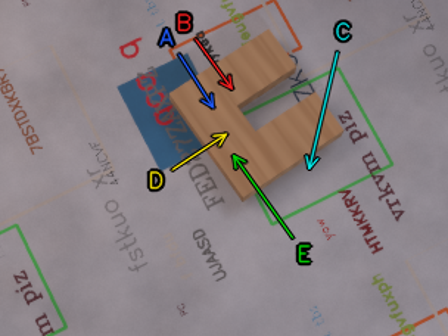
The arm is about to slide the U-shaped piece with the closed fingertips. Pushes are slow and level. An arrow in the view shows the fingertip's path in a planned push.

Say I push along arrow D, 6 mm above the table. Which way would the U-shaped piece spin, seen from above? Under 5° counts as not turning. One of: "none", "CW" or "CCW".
none
